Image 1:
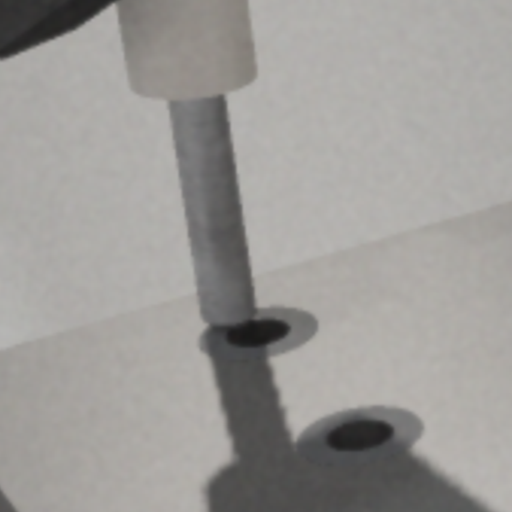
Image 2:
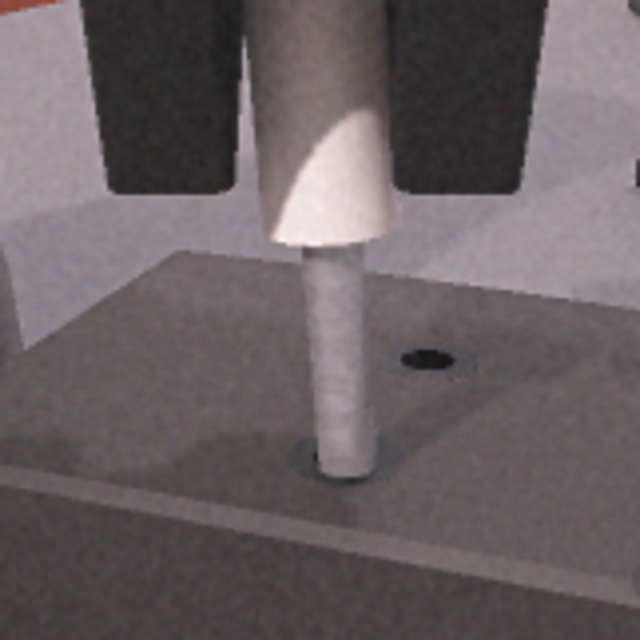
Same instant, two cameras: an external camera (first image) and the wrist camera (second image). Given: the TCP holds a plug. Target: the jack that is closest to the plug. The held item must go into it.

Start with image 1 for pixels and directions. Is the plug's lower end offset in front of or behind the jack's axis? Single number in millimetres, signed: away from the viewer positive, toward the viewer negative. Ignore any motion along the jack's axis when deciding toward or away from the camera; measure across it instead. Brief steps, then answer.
Image 1: lower end at (230, 322), jack at (258, 333)
Image 2: lower end at (348, 472), jack at (346, 457)
Let g be the gap along the axis, d the offset away from image 1's camera, and s the offset to the right in image 1
s ≈ -1.8 mm
In image 1 it looks 1.1 mm out along the axis: 0.91 g + 0.41 d = 1.1
In image 2 it looks -1.0 mm out along the axis: 0.9 g - 0.36 d + 0.25 s = -1.0
Solving: g = 0.2 mm, d = 2.1 mm
Answer: 2.1
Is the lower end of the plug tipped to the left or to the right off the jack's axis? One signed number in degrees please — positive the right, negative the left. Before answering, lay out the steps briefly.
Lower end at (230, 322)
20 mm back along its center line: (189, 50)
If it were straight, that would be at (173, 57)
The difference has a component of 17.4 px to the right
At about 14.74 px/mm, that's 17.4 / 14.74 = 1.2 mm
Its upper end leans asin(1.2 / 20) = 3° that way, so its lower end points to the left
Answer: -3
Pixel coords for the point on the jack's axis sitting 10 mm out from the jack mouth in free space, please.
(230, 203)
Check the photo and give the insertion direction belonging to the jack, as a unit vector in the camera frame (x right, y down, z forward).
[0.08, 0.84, 0.54]
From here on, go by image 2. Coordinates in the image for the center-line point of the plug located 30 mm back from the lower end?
(317, 42)
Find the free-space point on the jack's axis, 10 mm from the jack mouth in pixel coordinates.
(347, 327)
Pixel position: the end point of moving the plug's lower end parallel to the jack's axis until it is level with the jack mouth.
(348, 475)
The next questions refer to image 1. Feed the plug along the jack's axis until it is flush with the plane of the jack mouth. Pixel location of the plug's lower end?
(231, 325)
